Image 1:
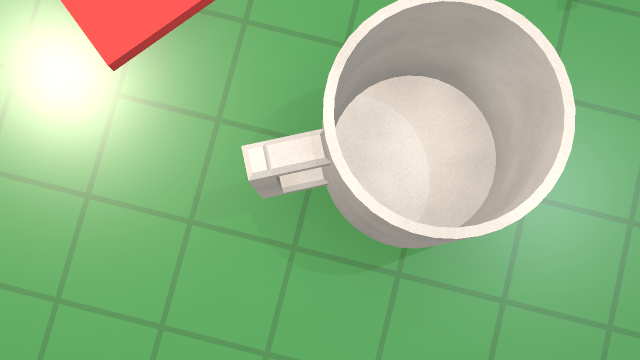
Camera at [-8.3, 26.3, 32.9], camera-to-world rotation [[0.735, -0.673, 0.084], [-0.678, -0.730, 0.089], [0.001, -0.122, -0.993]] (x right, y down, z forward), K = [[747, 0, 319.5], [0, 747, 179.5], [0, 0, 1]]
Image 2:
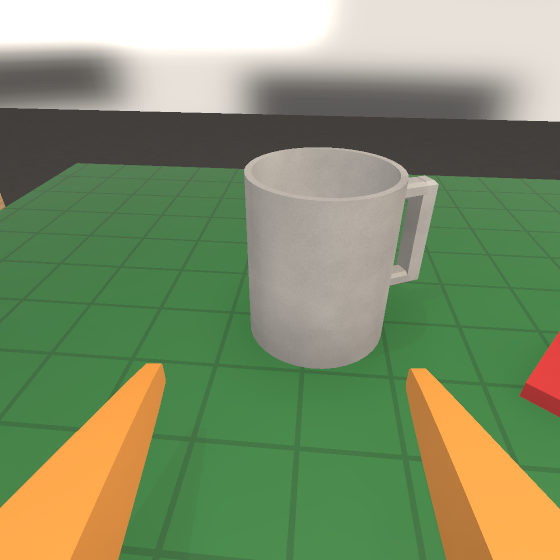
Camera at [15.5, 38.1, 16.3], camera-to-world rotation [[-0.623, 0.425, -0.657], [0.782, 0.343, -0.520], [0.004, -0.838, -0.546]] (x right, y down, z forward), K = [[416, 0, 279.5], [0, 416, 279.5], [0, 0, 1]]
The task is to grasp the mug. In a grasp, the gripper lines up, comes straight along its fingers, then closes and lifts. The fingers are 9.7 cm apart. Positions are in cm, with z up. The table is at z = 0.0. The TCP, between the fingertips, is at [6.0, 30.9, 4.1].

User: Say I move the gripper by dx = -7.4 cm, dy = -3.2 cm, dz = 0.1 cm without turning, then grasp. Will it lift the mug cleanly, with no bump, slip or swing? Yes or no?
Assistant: Yes

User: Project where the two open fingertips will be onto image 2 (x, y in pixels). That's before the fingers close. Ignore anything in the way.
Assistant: [233, 268] and [408, 271]

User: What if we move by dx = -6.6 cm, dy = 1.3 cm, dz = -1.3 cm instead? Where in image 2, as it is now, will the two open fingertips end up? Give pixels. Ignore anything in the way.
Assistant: [289, 327] and [482, 330]
